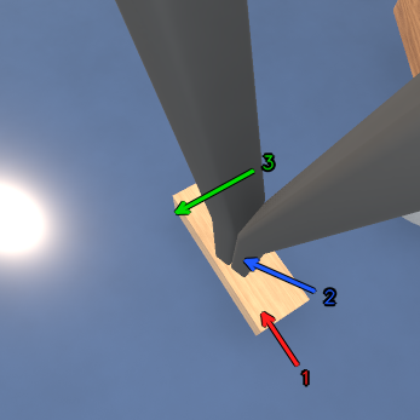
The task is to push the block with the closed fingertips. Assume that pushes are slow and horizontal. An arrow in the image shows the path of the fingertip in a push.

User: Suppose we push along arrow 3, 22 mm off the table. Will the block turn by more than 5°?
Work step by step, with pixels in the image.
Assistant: The push goes from (252, 171) to (177, 212).
In the image, it goes mostly left.
The center of mass is at (235, 250).
The push's line passes above the center of mass.
Pushing left, above the center of mass, turns it counterclockwise.
Answer: Yes.
